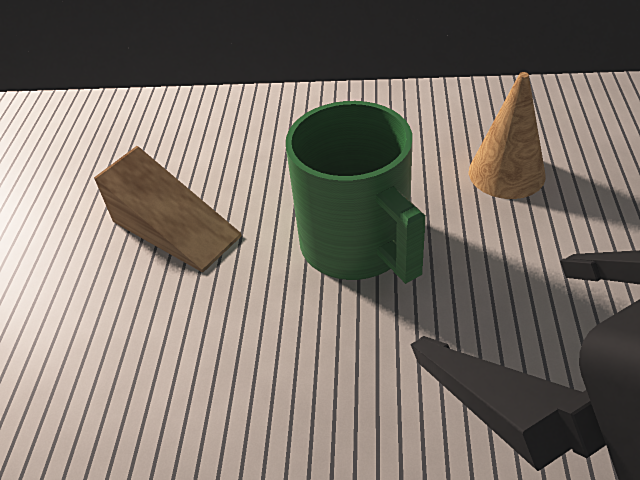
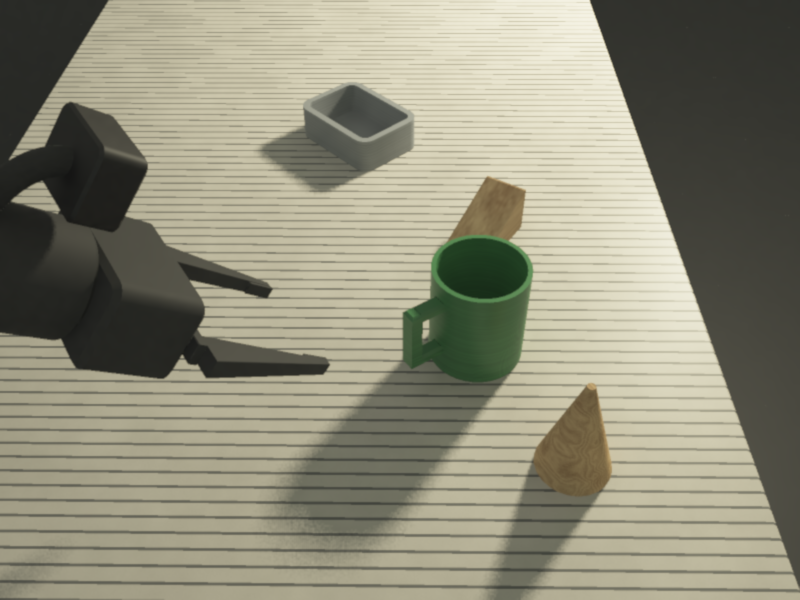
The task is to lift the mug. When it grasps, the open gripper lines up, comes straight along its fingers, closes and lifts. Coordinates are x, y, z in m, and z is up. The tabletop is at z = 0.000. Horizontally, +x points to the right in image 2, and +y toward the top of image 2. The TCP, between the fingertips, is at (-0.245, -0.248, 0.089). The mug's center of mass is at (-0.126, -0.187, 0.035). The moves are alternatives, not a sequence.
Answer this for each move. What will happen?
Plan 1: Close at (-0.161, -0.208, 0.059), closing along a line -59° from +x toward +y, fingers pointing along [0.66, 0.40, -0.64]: It's held firmly, and lifts cleanly.
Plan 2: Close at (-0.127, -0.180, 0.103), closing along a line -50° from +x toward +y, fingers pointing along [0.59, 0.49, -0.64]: The fingers miss it, and close on air.
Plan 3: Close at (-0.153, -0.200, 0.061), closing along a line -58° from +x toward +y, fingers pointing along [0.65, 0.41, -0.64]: It's held firmly, and lifts cleanly.
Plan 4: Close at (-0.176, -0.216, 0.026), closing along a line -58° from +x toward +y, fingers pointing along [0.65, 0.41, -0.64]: It's held firmly, and lifts cleanly.
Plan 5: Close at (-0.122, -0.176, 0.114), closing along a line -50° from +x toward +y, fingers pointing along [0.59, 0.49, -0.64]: The fingers miss it, and close on air.
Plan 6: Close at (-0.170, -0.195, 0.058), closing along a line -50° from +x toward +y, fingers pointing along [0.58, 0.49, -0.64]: It's held firmly, and lifts cleanly.
